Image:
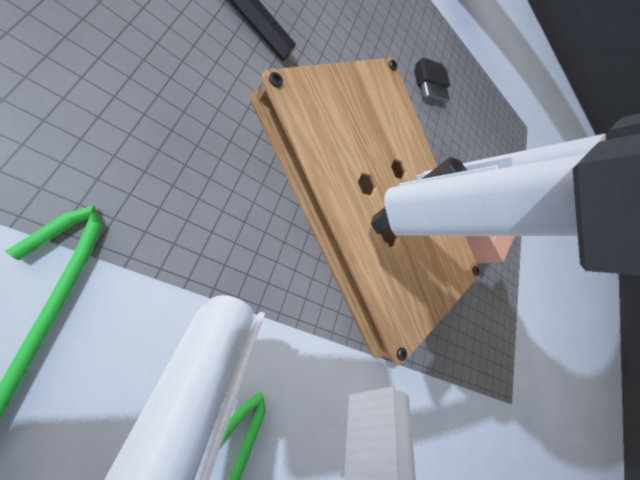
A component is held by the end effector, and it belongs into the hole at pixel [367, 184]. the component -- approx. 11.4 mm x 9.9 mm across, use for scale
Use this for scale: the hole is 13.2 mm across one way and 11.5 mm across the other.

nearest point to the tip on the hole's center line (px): x=379, y=178
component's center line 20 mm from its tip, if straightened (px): x=411, y=217
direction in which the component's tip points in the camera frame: [-0.48, 0.42, 0.77]
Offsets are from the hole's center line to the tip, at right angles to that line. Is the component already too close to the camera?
Yes
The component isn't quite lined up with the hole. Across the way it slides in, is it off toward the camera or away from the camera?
toward
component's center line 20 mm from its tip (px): x=408, y=204
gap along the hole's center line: 9 mm
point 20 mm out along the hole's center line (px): x=396, y=171
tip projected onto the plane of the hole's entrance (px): x=366, y=229
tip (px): x=378, y=226
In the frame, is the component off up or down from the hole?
down
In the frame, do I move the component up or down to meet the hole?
up
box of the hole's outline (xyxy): [358, 173, 376, 195]
